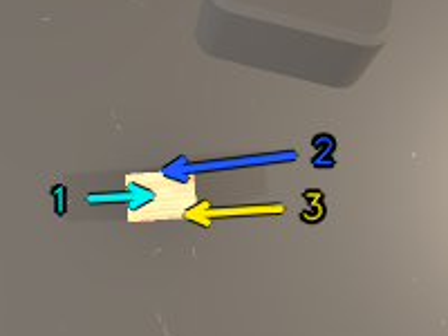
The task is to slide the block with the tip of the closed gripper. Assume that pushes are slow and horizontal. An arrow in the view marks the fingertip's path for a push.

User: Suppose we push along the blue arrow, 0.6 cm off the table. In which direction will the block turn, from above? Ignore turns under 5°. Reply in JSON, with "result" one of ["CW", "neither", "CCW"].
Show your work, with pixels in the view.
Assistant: The push goes from (293, 155) to (166, 171).
In the view, it goes mostly left.
The center of mass is at (160, 195).
The push's line passes above the center of mass.
Pushing left, above the center of mass, turns it counterclockwise.
Answer: {"result": "CCW"}
